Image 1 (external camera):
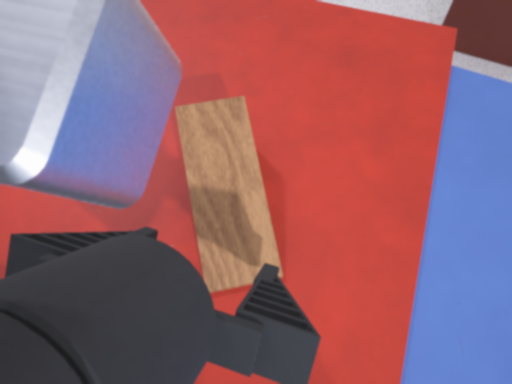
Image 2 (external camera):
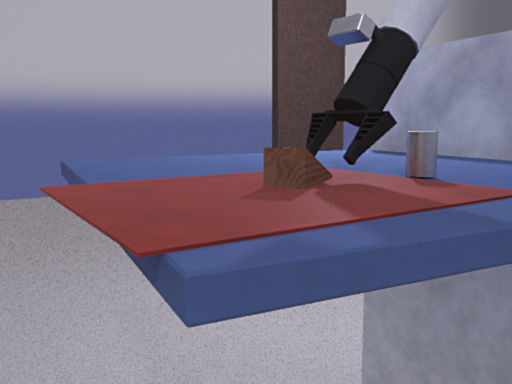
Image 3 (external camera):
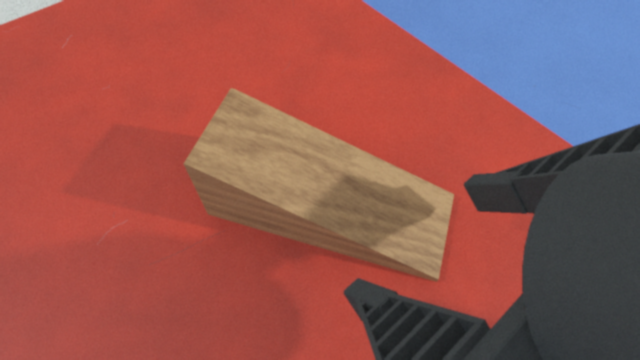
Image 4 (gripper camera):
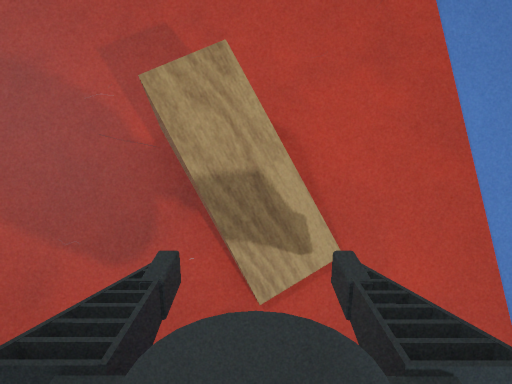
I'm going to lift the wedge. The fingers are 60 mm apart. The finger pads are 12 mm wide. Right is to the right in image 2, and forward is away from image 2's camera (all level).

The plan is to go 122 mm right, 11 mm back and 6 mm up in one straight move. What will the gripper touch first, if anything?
The steel cylinder
